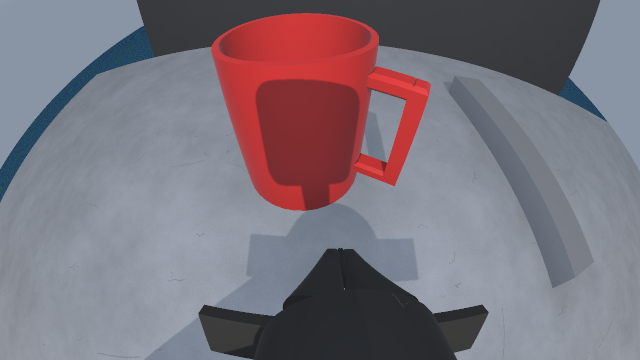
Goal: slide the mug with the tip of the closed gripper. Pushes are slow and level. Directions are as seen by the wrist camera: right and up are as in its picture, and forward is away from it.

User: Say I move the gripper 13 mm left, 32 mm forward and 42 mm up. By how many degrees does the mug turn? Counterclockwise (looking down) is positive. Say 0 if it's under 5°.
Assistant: 0
